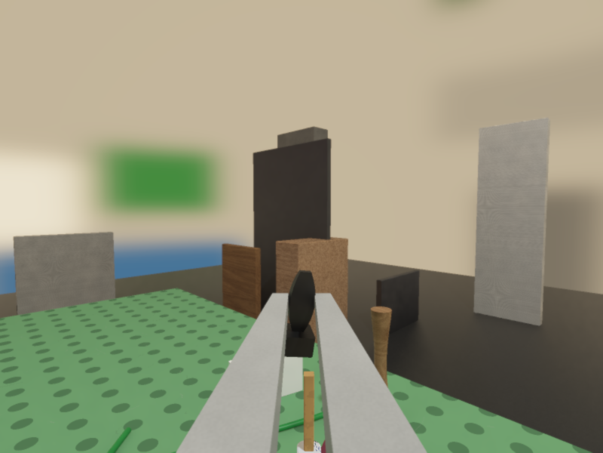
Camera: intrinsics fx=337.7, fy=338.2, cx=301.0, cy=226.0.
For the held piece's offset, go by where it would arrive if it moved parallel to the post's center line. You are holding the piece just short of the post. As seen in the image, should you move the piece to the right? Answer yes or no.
Yes
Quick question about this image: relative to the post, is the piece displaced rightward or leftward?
It's displaced leftward.
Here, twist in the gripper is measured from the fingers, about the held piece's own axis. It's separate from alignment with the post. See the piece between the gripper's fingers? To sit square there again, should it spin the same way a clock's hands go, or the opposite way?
It should spin the same way as a clock's hands, by 9°.
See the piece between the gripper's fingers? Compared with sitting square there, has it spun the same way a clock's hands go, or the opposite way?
It has spun the opposite way to a clock's hands, by 9°.
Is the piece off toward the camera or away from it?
toward
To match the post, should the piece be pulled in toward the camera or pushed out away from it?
Pushed out
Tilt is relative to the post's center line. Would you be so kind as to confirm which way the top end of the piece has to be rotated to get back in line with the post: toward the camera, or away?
Away
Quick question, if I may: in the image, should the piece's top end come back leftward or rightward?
It should come back 7° leftward.
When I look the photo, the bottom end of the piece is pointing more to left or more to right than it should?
left
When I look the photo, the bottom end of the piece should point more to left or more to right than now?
right
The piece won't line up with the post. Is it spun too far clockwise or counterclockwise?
It's spun 10° too far counterclockwise.
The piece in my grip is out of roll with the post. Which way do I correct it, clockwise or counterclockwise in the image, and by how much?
Clockwise, by 10°.
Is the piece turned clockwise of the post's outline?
No.
